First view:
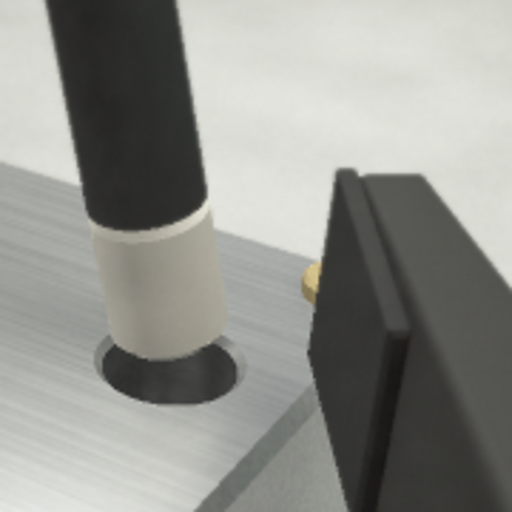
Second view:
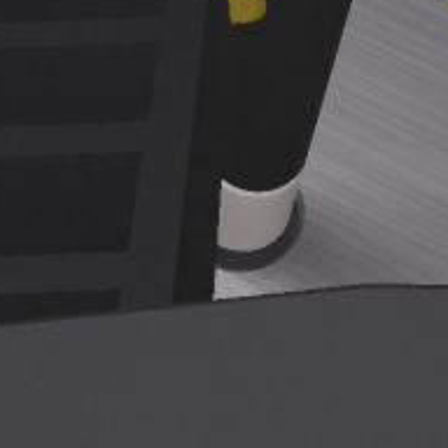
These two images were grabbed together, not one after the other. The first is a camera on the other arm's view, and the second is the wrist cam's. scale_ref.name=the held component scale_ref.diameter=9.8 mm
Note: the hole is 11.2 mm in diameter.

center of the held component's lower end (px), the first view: (170, 333)
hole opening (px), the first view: (169, 361)
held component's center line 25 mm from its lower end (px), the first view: (121, 59)
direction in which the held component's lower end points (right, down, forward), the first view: [0.21, 0.88, 0.43]
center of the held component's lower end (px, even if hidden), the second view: (240, 209)
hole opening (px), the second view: (242, 213)
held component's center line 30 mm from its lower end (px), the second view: (280, 40)
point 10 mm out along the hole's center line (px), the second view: (234, 163)
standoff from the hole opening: 2 mm
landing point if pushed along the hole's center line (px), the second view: (242, 220)
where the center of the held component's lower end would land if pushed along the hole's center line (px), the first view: (169, 356)
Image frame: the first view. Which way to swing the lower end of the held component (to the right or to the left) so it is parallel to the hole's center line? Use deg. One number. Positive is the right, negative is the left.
-11
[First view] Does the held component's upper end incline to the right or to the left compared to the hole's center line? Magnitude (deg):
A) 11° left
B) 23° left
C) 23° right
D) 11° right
A
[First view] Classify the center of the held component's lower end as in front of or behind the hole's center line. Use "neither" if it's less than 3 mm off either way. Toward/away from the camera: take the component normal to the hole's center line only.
neither
